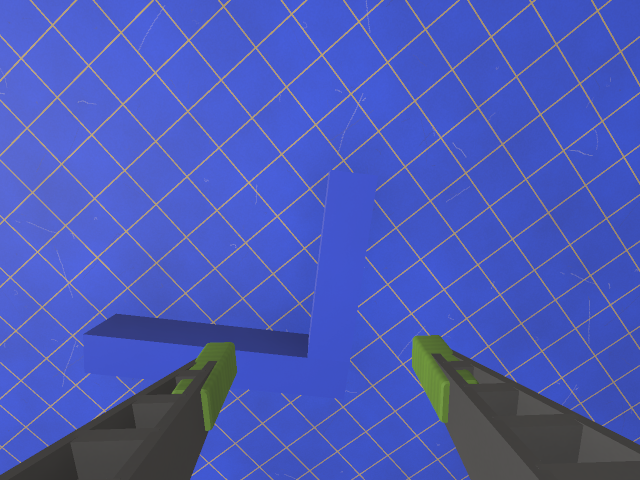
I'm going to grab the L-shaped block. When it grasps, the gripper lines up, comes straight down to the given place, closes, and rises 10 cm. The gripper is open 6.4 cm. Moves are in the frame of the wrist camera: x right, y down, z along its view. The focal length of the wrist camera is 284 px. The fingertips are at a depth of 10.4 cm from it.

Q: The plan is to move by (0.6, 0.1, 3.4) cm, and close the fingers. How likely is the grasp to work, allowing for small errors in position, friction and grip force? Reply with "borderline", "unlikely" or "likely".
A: borderline

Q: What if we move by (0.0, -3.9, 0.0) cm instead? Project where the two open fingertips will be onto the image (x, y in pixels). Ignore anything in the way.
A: (236, 250) and (411, 244)

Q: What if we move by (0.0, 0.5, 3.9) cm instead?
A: (259, 335) and (386, 330)

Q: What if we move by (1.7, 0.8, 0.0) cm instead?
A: (283, 378) and (458, 372)
